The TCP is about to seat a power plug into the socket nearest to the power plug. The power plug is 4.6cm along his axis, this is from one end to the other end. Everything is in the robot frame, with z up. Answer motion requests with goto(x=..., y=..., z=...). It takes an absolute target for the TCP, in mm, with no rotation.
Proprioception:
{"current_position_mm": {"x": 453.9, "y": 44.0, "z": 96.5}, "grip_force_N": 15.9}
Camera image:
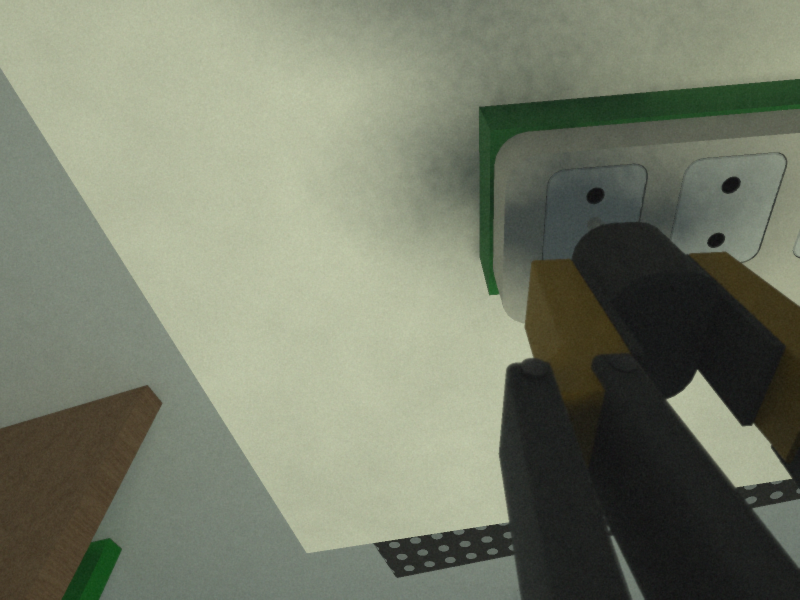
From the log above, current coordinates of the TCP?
{"x": 453.9, "y": 44.0, "z": 96.5}
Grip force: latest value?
15.9 N
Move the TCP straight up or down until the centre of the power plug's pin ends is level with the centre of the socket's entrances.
goto(x=453.9, y=44.0, z=78.1)
